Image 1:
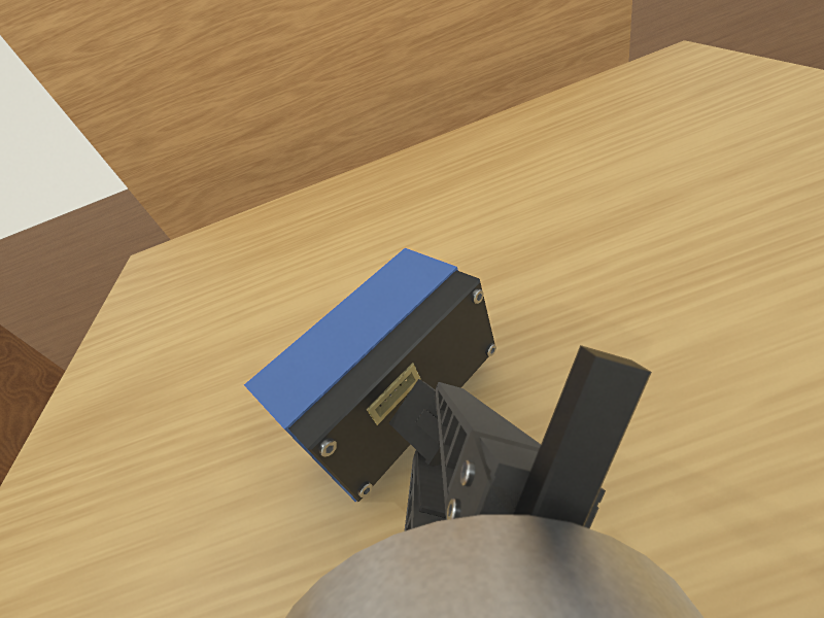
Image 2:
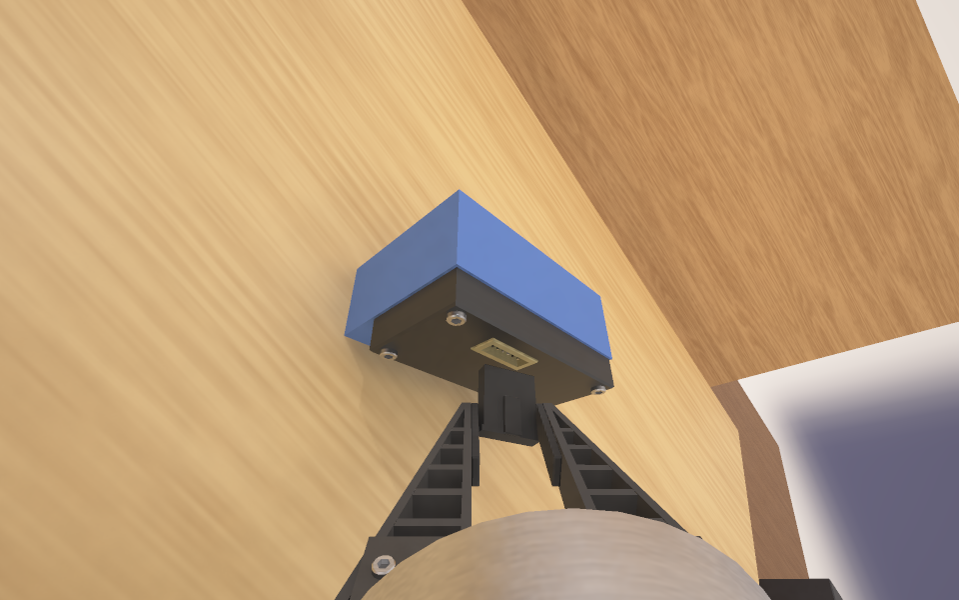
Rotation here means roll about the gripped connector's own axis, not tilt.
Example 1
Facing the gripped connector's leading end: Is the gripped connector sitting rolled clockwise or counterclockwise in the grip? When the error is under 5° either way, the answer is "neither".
Counterclockwise

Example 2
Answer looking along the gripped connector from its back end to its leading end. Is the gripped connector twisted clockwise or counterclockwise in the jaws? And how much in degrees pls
23° clockwise

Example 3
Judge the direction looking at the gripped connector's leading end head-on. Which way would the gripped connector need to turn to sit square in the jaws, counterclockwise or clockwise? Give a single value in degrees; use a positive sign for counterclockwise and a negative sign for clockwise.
-23

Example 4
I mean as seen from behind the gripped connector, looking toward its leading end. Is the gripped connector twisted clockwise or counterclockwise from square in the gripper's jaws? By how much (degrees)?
23° clockwise
